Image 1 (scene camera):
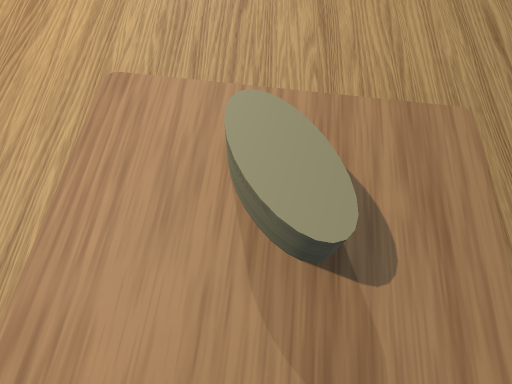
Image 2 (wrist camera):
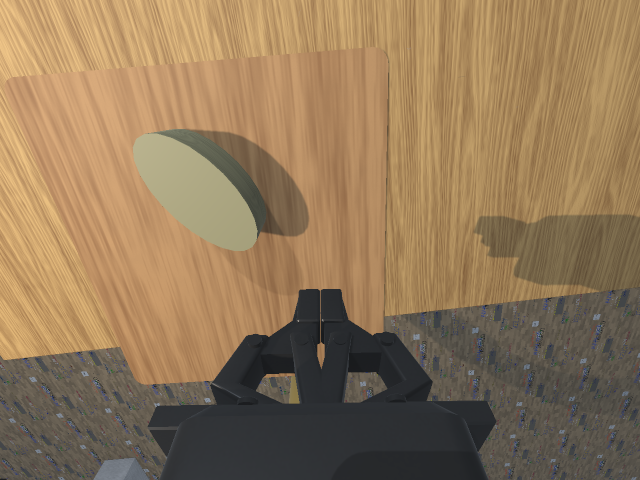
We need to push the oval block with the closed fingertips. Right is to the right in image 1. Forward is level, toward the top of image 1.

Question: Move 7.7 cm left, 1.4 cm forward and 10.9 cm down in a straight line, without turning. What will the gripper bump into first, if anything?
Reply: The oval block
